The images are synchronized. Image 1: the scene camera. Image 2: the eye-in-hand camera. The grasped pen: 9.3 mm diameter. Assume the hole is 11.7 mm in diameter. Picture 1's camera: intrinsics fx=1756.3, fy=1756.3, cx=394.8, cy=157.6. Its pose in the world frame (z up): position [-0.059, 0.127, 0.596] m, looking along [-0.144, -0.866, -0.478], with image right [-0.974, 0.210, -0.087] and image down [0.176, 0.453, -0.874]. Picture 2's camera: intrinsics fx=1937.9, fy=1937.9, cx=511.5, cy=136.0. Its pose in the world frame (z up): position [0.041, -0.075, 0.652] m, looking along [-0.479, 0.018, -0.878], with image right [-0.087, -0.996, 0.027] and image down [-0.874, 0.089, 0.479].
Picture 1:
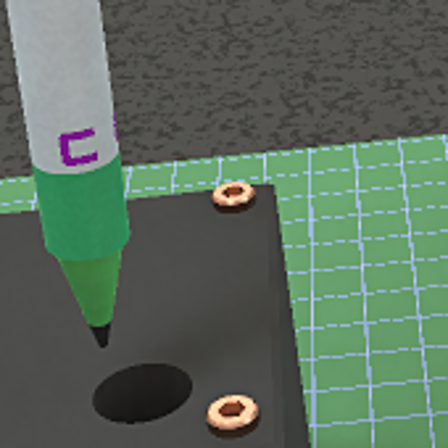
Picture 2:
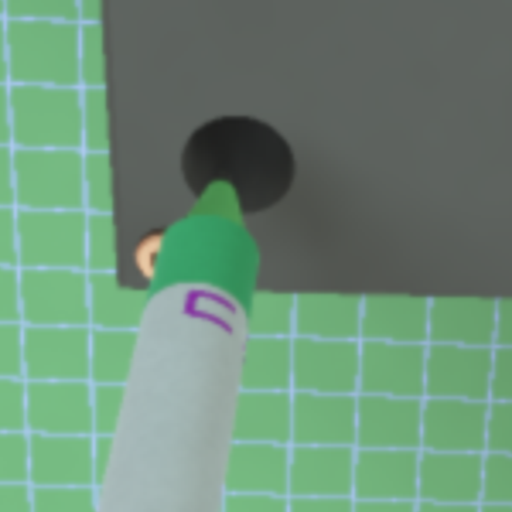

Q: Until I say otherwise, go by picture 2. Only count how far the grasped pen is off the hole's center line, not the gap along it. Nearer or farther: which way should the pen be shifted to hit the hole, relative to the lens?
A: Farther
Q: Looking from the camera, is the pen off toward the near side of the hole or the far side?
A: Near side
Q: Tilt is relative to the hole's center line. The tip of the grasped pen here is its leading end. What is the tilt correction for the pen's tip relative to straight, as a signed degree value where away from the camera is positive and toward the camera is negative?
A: +3°
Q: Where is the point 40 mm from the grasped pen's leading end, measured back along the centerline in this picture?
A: [173, 438]
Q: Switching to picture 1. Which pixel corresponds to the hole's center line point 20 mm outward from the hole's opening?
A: [114, 246]
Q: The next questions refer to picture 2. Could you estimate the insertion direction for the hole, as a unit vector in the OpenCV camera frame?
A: [-0.03, -0.48, 0.88]
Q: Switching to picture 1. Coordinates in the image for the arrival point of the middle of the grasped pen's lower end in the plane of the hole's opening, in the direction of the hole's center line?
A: [114, 398]
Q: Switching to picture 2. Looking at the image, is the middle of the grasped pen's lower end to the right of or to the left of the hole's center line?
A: left
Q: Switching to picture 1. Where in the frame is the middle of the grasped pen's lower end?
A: [103, 345]
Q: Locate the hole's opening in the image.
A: [142, 392]
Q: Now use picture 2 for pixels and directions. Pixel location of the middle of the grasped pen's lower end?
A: [224, 173]
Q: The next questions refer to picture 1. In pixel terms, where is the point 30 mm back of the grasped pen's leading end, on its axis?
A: [68, 110]
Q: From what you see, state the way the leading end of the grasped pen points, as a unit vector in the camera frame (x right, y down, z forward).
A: [0.04, 0.88, 0.48]
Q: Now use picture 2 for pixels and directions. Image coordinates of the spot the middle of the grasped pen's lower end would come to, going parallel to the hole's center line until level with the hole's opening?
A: [232, 137]
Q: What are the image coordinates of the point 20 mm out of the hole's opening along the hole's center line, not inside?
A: [217, 270]
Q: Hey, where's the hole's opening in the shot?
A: [238, 165]
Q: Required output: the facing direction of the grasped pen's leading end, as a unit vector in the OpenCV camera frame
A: [-0.02, -0.52, 0.86]
